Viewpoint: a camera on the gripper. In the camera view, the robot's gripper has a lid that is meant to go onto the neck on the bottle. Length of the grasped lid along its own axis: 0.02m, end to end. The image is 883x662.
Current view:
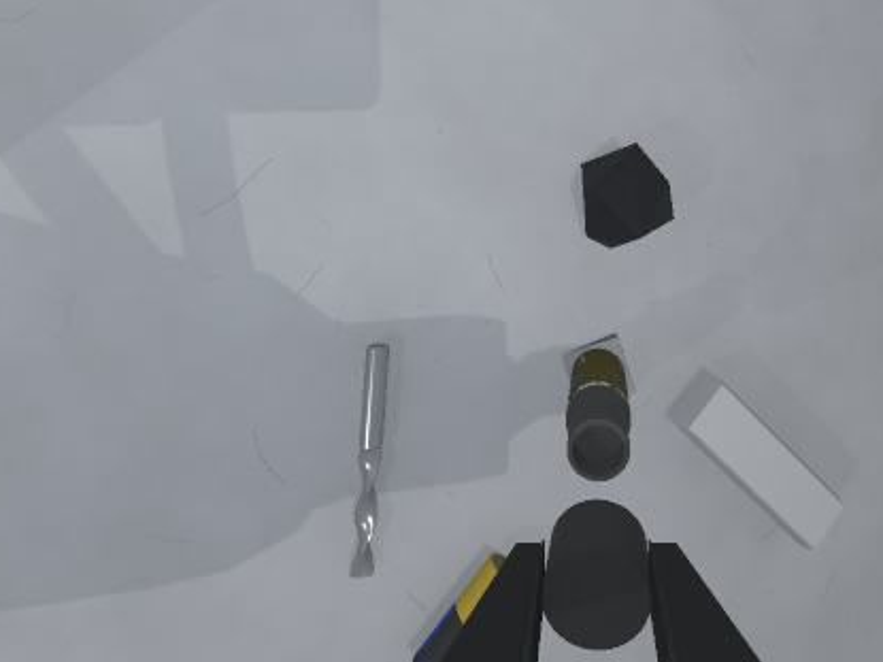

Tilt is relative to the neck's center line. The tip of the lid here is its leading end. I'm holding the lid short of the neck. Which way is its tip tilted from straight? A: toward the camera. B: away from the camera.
A

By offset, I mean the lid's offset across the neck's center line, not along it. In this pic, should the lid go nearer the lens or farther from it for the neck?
Nearer
